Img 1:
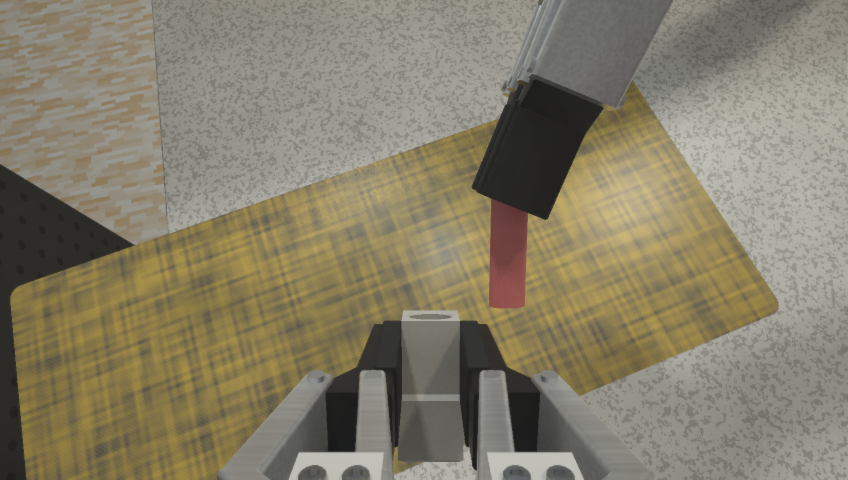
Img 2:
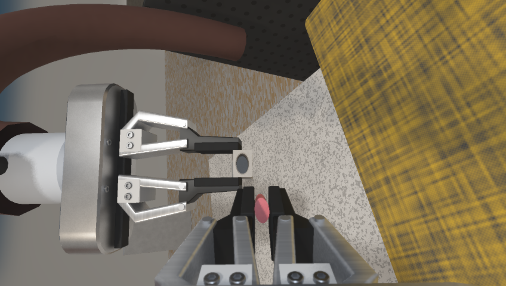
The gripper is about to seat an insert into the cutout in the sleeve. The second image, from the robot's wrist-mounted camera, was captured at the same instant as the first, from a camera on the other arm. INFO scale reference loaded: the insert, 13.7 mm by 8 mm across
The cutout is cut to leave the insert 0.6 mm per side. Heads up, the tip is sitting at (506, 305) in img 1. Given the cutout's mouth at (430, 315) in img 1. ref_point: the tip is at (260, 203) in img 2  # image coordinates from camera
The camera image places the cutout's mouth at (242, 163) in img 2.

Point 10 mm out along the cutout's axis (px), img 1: (430, 287)
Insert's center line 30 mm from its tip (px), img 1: (509, 226)
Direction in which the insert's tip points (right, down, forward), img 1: [0.00, 0.98, 0.18]
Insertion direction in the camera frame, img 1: [0.00, 0.99, 0.12]
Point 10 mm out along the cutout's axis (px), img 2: (242, 162)
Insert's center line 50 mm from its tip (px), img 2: (261, 210)
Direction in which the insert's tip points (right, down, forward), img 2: [0.01, 0.13, 0.99]
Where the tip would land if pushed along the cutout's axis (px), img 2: (260, 203)
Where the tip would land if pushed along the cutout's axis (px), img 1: (506, 306)
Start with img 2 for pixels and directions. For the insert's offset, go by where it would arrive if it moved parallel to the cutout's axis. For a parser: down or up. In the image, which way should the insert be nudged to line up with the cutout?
up
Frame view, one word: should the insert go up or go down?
up
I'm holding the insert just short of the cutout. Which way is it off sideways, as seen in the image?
Right.
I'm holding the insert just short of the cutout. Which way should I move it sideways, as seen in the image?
Left.
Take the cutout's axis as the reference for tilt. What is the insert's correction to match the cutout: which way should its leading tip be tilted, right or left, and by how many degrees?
Left, 3.7 degrees
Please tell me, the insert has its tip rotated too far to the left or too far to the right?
Too far to the right.
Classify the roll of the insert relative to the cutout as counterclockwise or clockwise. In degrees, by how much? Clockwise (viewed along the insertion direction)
Counterclockwise, 5.0 deg
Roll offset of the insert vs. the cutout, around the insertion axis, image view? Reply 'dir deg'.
ccw 5.0
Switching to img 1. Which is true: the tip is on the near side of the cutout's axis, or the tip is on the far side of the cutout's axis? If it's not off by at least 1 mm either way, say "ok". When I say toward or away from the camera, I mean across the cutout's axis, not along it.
Far side
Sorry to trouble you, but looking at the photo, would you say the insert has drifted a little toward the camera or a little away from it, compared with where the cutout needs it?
away
